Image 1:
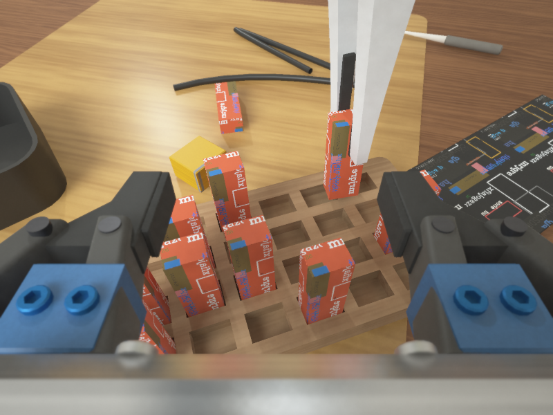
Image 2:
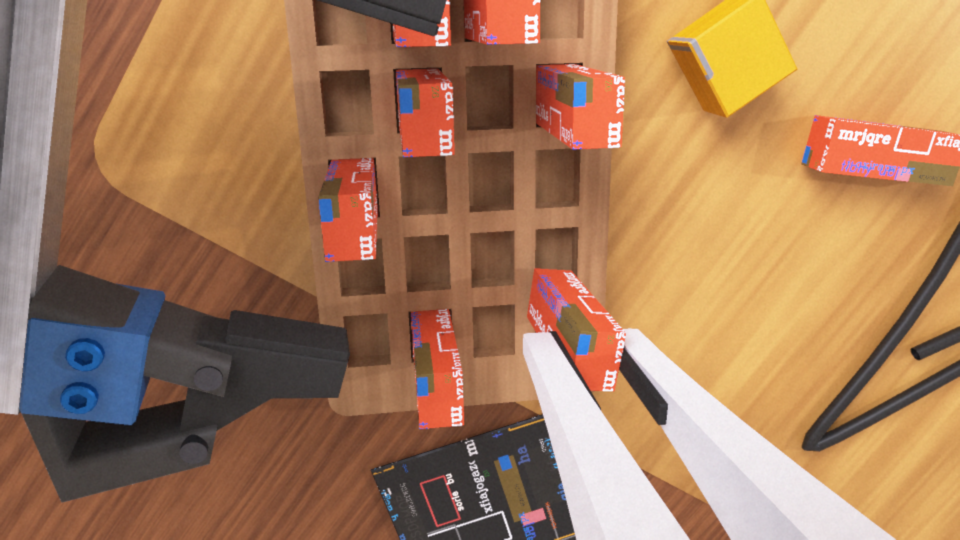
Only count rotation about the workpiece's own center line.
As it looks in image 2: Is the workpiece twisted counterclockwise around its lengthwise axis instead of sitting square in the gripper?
no
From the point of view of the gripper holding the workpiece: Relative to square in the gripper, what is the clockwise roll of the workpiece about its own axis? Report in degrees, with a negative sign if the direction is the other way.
6
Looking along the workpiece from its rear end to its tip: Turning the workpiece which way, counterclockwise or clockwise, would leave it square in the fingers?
counterclockwise
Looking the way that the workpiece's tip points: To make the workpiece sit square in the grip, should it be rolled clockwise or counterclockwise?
counterclockwise
